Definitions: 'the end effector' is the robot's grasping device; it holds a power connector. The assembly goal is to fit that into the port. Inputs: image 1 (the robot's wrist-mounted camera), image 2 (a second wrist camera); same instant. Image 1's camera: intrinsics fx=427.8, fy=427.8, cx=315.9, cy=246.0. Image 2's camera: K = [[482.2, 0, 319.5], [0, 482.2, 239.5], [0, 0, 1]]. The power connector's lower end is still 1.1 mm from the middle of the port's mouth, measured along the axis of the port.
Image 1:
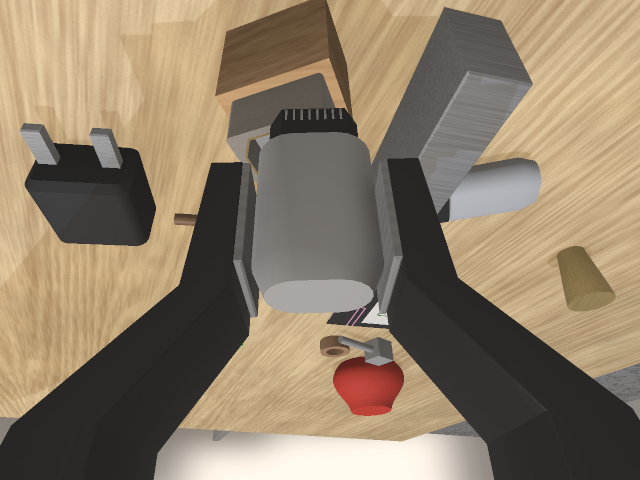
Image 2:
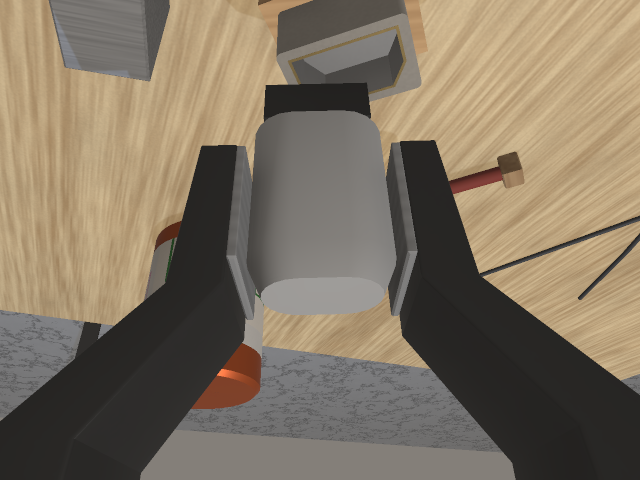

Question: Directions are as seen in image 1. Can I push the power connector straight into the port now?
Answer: No. Turn the power connector 19° counterclockwise, as seen from its rear end. Shift the power connector 6.7 mm left and 7.9 mm farther from the camera. Then push it straight in.
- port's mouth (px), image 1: (286, 149)
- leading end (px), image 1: (313, 128)
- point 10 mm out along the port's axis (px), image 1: (285, 178)
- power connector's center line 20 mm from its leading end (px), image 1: (315, 191)
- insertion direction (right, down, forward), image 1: [-0.02, -0.83, 0.56]
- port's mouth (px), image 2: (351, 71)
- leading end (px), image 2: (316, 106)
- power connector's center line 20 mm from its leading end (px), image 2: (318, 177)
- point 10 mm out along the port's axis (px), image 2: (354, 105)
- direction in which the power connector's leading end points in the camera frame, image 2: [-0.02, -0.83, 0.56]
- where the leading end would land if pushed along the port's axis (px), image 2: (316, 102)
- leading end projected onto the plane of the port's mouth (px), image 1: (313, 125)
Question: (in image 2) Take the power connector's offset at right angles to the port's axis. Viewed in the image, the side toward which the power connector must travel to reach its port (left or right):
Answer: Right
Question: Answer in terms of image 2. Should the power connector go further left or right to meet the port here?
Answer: right
